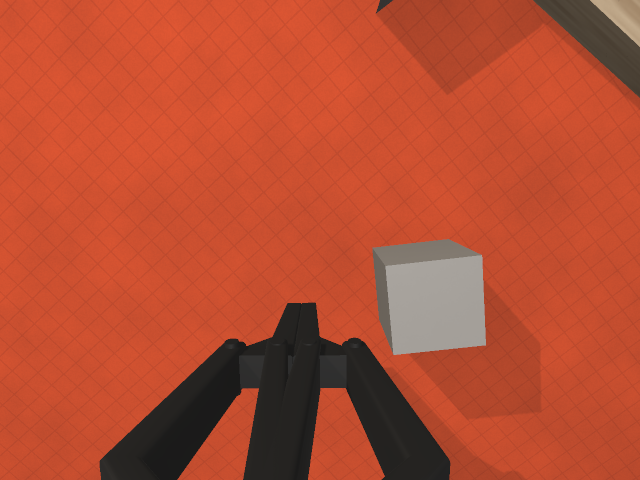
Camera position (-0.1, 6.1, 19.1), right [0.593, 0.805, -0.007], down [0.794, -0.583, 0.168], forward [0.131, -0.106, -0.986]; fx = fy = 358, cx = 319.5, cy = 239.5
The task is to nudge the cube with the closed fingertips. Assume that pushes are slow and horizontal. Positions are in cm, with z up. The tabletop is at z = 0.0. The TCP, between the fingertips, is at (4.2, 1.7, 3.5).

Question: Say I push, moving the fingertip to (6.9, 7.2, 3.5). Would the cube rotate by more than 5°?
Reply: Yes

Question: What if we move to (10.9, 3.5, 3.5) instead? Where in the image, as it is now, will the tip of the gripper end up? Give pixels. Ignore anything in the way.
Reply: (415, 401)
